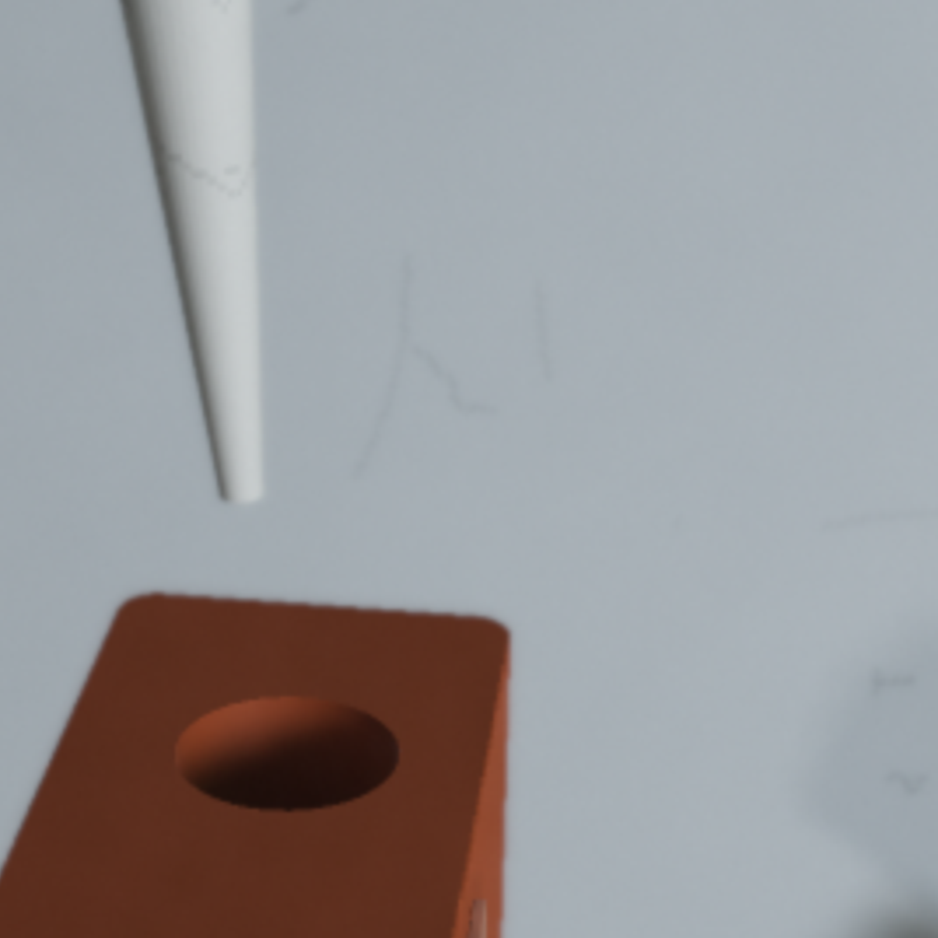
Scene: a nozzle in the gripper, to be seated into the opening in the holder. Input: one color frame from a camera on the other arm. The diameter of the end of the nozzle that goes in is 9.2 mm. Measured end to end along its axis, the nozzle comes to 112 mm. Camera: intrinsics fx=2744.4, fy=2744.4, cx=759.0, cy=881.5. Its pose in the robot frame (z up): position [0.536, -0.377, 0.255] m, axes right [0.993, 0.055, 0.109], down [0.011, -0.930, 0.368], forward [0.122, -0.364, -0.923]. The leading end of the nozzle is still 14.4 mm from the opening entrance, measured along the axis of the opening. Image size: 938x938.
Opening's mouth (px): (287, 752)
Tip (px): (241, 495)
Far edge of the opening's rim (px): (285, 697)
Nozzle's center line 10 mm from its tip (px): (215, 262)
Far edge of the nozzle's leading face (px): (241, 489)
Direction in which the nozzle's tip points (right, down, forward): [0.02, 0.89, 0.46]
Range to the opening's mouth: 12.9 cm
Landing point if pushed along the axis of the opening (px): (250, 784)
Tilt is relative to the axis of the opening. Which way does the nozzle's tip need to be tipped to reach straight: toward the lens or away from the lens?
Away from the lens, by 7°.
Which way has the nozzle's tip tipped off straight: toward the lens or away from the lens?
Toward the lens, by 7°.
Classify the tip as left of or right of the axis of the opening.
Left
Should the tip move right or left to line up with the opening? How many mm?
1.7 mm right
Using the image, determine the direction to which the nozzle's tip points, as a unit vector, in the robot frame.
[0.09, -0.99, -0.09]
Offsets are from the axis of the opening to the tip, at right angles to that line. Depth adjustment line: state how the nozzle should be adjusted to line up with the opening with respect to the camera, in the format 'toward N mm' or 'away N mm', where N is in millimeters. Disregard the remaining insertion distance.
away 2.8 mm
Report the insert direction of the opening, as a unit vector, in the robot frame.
[0.00, -0.98, -0.21]
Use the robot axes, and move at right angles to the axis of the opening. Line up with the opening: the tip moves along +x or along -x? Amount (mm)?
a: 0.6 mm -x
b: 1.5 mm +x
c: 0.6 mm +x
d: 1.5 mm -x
b
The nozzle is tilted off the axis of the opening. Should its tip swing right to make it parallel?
No
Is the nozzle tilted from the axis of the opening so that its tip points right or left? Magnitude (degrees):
4 degrees right
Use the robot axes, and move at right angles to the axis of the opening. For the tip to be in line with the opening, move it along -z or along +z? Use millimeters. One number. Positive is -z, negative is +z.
+2.9
